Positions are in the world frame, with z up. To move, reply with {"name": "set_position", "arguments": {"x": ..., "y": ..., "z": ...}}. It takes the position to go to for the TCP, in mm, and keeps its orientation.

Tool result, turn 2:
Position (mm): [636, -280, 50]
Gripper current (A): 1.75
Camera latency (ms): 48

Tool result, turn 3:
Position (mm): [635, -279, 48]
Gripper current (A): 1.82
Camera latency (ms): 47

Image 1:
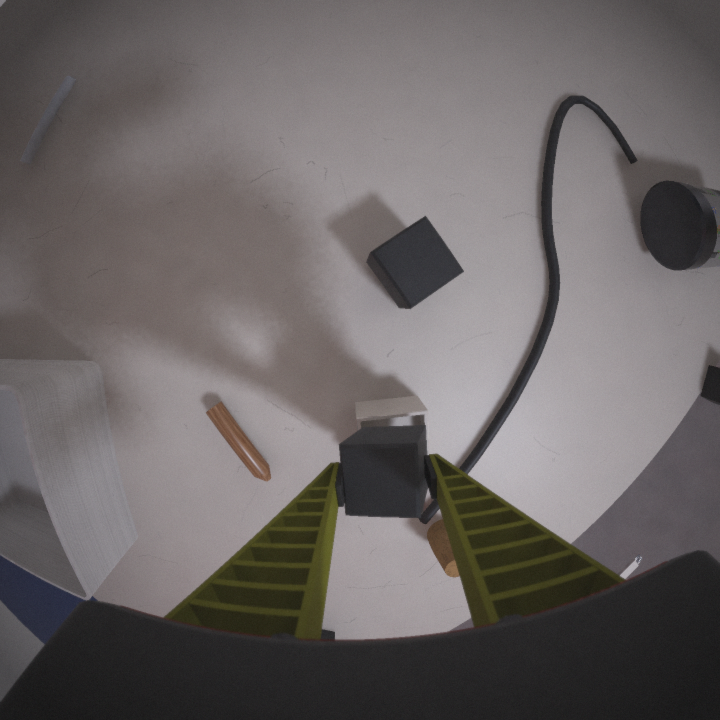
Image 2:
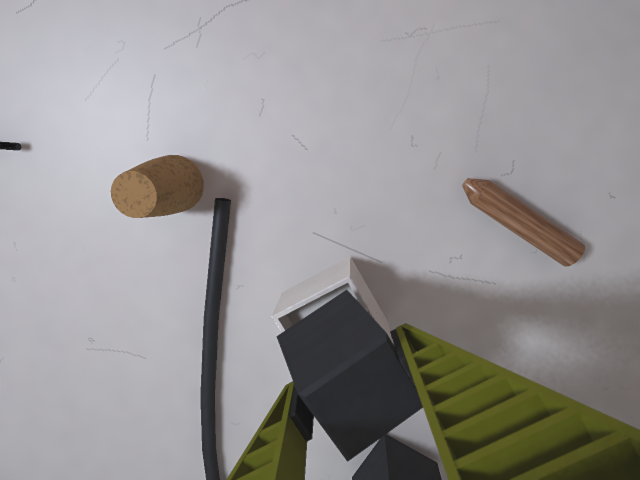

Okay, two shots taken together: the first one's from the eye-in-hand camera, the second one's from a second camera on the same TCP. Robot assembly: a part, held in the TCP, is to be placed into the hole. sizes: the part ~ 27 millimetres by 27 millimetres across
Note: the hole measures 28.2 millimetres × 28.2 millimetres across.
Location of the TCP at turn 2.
[636, -280, 50]
